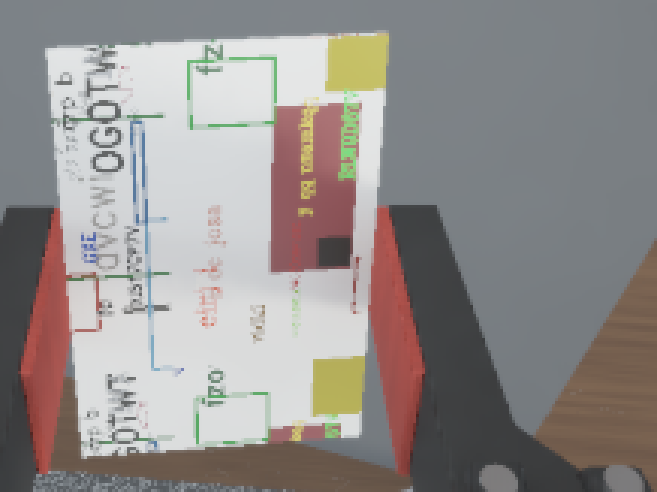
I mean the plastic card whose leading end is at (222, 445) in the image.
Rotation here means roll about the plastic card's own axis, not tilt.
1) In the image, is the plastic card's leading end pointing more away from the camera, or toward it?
Away
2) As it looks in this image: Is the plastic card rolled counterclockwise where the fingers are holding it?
Yes
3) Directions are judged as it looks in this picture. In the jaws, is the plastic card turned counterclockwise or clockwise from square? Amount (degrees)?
6 degrees counterclockwise
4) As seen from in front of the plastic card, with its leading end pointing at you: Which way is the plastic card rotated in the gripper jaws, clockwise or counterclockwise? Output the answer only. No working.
Clockwise
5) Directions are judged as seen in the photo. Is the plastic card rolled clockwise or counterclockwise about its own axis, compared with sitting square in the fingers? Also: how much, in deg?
6 degrees counterclockwise
